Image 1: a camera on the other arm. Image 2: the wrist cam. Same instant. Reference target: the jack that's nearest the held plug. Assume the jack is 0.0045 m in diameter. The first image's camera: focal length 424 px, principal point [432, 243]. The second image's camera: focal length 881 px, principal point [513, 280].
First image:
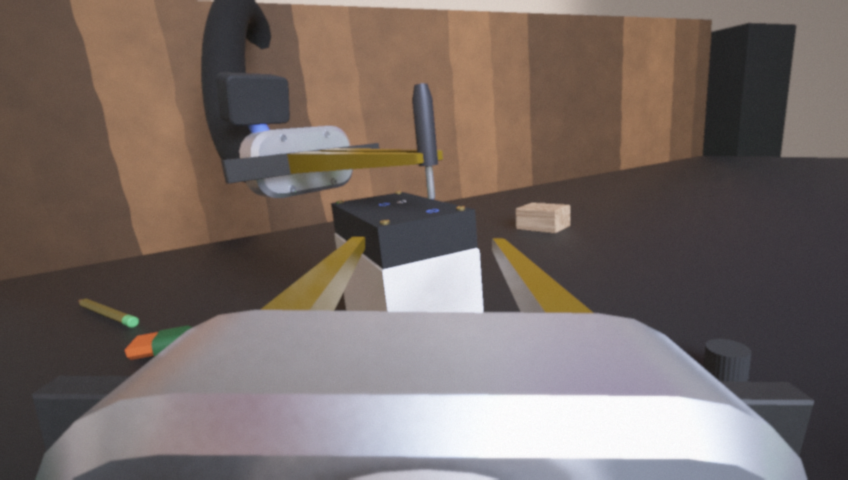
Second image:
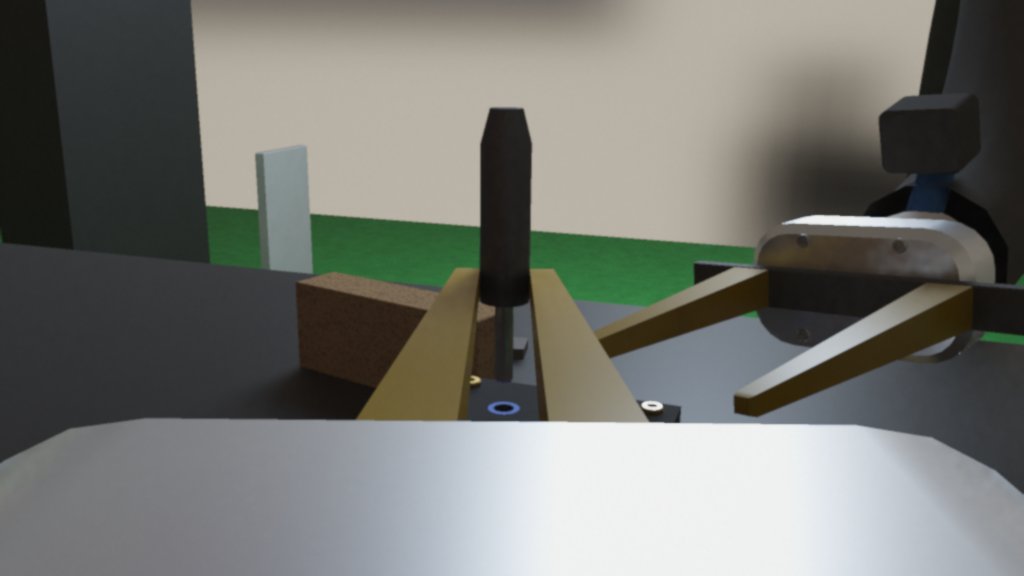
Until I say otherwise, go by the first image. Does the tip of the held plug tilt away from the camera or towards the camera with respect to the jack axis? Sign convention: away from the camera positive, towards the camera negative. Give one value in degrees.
0

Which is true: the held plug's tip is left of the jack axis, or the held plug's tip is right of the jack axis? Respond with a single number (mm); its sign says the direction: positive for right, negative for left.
0.1

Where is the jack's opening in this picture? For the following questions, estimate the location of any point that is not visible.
[432, 211]

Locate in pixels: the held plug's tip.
[431, 199]

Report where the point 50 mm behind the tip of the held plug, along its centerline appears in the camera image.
[422, 101]

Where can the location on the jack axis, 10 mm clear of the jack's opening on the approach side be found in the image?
[430, 192]

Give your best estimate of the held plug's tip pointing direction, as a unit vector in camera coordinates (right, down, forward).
[0.09, 0.96, 0.26]

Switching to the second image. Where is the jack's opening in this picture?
[503, 408]

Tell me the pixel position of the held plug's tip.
[503, 380]

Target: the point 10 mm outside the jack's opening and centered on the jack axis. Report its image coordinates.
[504, 364]

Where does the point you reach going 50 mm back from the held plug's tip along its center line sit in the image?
[506, 147]

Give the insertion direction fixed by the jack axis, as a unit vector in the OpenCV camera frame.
[-0.01, 0.97, 0.25]

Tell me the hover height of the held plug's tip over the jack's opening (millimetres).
6.4 mm

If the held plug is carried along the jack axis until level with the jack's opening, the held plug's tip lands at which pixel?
[503, 408]

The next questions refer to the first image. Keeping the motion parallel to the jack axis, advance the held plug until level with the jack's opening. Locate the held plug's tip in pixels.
[432, 210]
